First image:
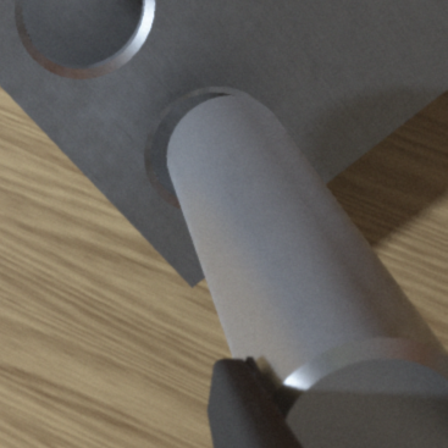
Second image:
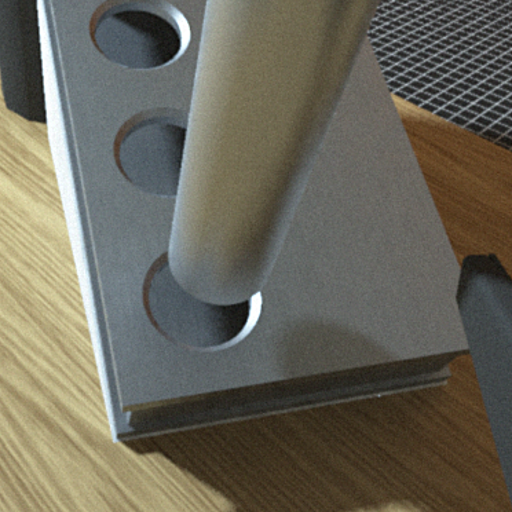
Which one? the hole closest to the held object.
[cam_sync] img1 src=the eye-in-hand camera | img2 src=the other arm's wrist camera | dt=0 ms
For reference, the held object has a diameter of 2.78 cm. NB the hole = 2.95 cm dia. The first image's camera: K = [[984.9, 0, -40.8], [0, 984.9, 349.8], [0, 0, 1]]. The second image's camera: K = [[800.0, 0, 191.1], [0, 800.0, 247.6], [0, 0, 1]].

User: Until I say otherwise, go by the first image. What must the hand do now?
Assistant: Tilt the held object's rear end 2 degrees right, pivoting on its tip. Move the held object 5 mm down in the image. Then push it straight in.
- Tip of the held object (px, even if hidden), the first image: (224, 150)
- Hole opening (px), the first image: (209, 151)
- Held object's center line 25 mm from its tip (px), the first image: (242, 186)
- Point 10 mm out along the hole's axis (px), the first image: (217, 164)
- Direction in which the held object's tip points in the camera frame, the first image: [0.07, -0.49, 0.87]
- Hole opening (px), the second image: (201, 295)
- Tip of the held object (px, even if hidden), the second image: (219, 261)
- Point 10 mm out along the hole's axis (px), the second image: (207, 279)
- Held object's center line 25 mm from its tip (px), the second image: (232, 212)
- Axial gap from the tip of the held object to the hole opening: 14 mm
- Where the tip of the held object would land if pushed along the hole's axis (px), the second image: (211, 283)
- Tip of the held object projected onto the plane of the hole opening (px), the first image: (213, 133)
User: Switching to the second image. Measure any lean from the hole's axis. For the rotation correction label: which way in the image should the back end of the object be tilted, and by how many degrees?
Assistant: Right, 2°
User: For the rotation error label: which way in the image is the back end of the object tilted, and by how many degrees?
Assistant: Left, 2°
